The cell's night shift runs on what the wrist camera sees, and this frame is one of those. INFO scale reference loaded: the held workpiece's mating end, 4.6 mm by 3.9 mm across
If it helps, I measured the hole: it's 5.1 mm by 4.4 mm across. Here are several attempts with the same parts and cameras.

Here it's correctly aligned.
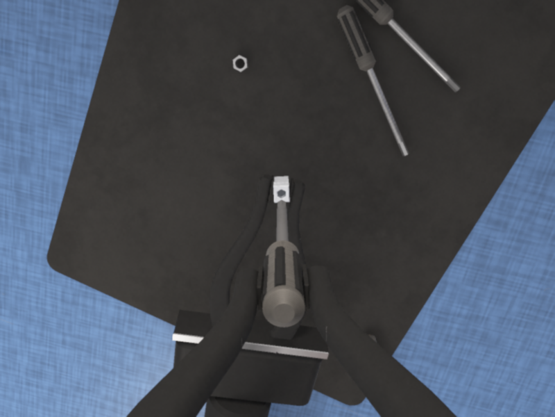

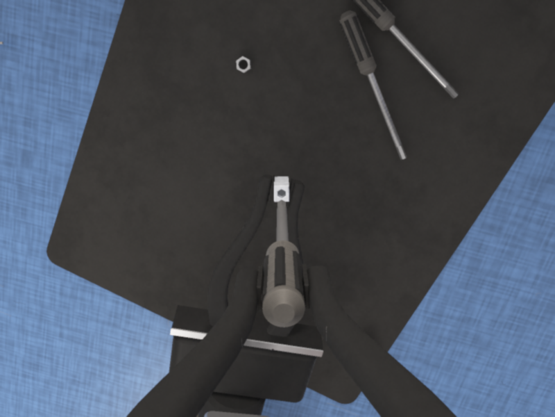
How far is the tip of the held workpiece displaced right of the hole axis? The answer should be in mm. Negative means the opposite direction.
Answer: 0
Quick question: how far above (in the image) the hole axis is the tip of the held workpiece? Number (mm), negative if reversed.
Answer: 1
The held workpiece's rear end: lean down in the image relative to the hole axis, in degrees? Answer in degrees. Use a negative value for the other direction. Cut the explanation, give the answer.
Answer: 0
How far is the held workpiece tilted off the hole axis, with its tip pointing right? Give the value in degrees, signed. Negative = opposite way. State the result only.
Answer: 0
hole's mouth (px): (281, 193)
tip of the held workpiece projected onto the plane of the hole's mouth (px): (281, 191)
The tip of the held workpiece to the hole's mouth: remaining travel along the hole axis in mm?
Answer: Hard to tell when looking along the axis: about 11 to 37 mm. A look from the side would settle it.

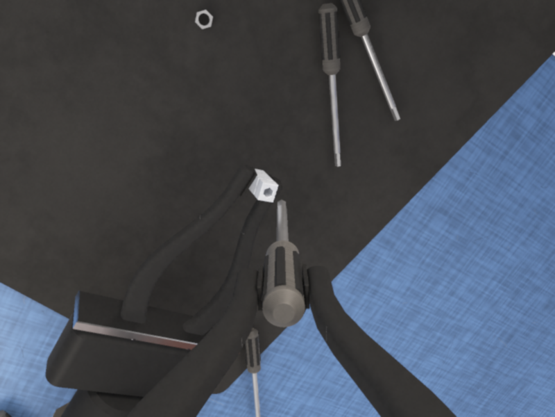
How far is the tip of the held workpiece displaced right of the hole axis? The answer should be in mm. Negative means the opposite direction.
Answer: 6
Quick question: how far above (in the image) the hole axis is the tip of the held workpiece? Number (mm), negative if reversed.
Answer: -6
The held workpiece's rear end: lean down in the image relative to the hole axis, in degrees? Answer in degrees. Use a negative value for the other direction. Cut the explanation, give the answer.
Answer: -8
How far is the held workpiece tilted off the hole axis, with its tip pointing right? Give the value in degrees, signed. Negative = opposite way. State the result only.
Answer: 20
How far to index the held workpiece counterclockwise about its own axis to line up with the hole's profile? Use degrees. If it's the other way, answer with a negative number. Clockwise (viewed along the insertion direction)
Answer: -19
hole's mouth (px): (268, 192)
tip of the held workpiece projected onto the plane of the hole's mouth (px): (279, 202)
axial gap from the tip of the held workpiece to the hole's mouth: 2 mm

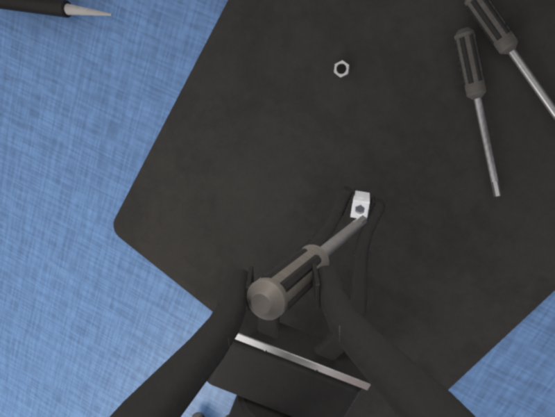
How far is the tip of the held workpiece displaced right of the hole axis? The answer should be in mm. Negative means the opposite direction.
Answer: 1
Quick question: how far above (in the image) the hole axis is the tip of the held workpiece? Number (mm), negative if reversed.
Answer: -1
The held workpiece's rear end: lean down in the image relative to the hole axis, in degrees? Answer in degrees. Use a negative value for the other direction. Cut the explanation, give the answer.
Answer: -2
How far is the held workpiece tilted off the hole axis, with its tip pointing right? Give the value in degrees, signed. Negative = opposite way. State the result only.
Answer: 14
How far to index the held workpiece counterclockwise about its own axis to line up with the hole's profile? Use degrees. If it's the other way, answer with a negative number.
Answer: -10
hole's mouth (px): (360, 210)
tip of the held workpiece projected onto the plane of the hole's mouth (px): (362, 213)
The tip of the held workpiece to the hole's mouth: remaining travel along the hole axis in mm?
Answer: Hard to tell when looking along the axis: about 0 to 24 mm. A look from the side would settle it.

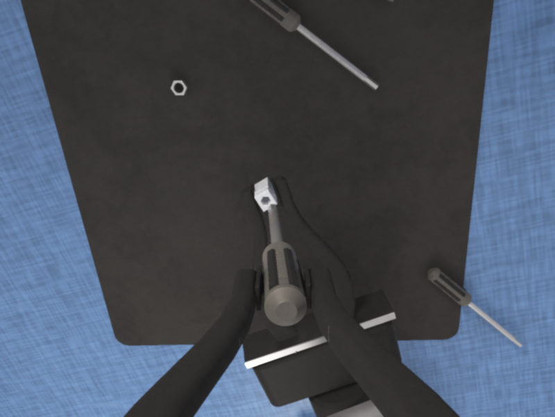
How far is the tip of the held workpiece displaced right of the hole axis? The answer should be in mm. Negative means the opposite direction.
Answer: 3
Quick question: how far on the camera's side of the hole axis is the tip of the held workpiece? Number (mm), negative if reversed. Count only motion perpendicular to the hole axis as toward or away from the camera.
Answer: 0
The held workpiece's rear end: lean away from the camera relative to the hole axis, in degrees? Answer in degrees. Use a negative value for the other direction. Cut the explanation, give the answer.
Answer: -5
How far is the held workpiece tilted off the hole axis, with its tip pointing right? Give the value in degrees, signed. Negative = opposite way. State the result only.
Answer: 0
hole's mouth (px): (265, 201)
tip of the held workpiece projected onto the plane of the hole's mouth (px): (271, 200)
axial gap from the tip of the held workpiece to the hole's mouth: 11 mm

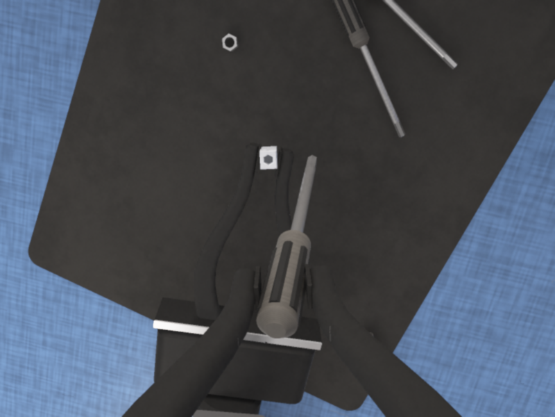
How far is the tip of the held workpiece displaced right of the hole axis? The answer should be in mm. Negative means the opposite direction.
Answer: 21
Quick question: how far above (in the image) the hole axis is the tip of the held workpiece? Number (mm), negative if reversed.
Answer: 2
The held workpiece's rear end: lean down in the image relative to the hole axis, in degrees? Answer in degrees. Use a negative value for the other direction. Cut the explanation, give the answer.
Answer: 19
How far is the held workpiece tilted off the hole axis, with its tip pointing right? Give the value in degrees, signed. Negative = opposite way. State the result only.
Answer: 9
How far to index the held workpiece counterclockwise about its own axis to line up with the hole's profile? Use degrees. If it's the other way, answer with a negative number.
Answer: 0
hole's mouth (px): (268, 159)
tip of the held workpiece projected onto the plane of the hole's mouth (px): (310, 156)
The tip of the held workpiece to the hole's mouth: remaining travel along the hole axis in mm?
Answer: Hard to tell when looking along the axis: about 0 to 24 mm. A look from the side would settle it.

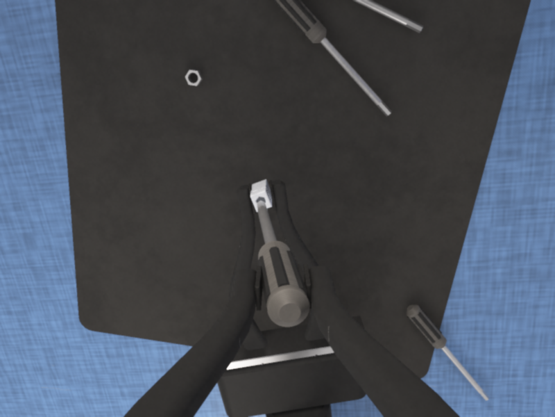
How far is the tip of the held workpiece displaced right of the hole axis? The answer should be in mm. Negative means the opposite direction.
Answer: 0
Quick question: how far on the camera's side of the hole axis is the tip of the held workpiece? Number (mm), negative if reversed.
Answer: 0
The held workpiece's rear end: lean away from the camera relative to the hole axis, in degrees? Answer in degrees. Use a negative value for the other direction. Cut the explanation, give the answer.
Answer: -2
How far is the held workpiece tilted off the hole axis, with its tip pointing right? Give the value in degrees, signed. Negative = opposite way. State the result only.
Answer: -5
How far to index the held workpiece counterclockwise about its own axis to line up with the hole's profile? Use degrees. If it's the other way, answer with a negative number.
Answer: 18
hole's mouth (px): (261, 201)
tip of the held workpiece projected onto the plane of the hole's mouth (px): (261, 201)
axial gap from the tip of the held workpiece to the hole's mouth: 6 mm

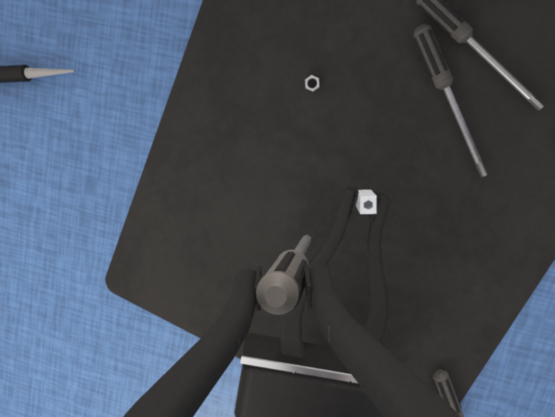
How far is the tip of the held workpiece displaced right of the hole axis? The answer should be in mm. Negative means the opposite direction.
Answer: -30
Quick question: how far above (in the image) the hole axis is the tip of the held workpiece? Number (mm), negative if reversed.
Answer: -15
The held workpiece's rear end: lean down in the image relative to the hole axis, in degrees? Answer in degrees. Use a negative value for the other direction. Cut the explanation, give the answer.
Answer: -6
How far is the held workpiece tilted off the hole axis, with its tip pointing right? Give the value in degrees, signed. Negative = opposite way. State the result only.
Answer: 4
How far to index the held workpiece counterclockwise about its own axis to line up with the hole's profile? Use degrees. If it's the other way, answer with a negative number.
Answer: 12
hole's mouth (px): (368, 205)
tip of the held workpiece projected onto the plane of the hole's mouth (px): (307, 234)
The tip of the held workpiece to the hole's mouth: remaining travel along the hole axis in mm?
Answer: Hard to tell when looking along the axis: about 0 to 21 mm. A look from the side would settle it.
